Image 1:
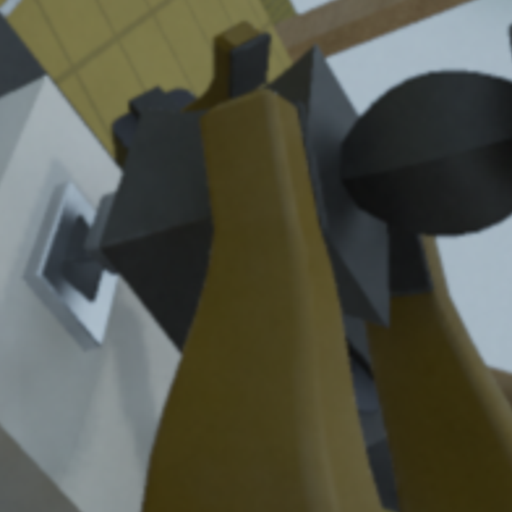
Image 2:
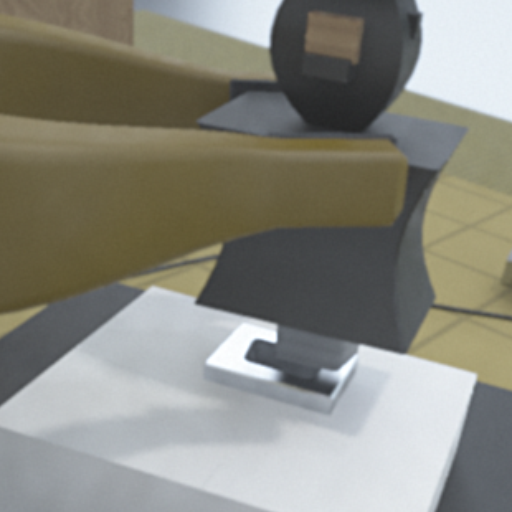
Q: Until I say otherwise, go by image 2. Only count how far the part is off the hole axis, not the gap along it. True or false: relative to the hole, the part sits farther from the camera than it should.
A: False
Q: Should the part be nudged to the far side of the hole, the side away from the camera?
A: Yes
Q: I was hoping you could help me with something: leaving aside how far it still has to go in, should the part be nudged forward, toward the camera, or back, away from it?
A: back
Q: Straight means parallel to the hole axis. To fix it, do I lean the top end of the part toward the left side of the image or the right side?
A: Right side
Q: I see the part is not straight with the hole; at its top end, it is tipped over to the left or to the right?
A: It is tipped to the left.
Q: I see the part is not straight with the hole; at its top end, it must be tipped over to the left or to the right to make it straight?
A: It must be tipped to the right.
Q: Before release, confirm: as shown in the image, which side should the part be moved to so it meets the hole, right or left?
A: Left
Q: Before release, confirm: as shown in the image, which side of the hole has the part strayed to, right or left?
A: Right
